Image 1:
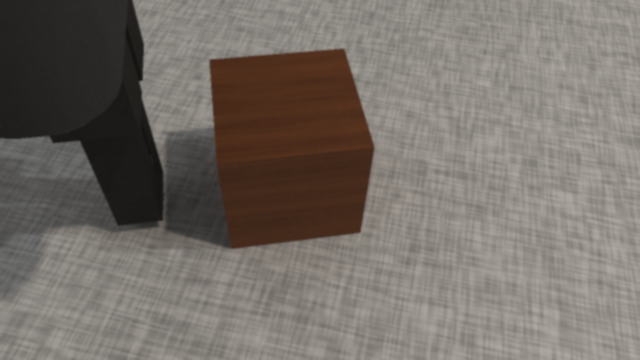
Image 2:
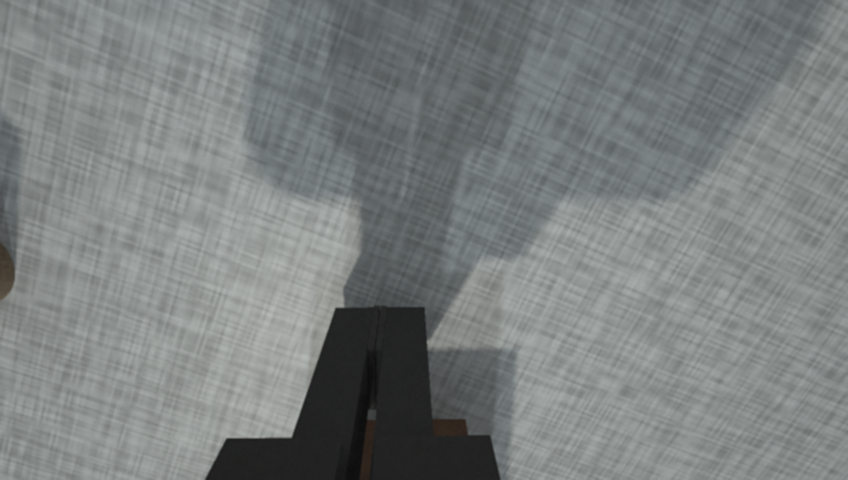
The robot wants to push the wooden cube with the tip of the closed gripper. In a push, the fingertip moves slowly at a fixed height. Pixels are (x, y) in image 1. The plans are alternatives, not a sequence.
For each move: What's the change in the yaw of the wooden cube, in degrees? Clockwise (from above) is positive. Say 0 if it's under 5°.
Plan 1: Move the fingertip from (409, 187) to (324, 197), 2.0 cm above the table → 11
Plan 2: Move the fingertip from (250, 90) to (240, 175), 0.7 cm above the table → -29
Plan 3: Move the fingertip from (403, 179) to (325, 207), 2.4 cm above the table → 26
